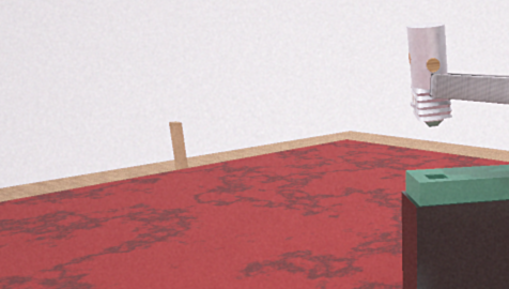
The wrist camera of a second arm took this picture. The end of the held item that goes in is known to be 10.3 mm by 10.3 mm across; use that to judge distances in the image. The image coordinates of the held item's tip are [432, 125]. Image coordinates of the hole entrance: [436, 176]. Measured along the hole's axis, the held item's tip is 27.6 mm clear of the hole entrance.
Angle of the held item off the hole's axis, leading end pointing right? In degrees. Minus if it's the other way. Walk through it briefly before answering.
Leading end at [432, 125]
50 mm back along its center line: [425, 27]
If it were straight, that would be at [433, 26]
The difference has a component of 7.7 px left
At about 1.99 px/mm, that's 7.7 / 1.99 = 3.9 mm
Its top leans asin(3.9 / 50) = 4° that way, so its leading end points right
So: +4
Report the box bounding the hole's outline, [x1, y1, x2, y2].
[424, 173, 449, 179]
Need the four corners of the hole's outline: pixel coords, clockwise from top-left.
[424, 174], [443, 173], [449, 177], [429, 179]
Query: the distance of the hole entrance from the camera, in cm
29.3 cm
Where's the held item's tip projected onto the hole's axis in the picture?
[437, 125]
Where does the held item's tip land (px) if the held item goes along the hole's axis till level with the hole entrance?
[432, 175]
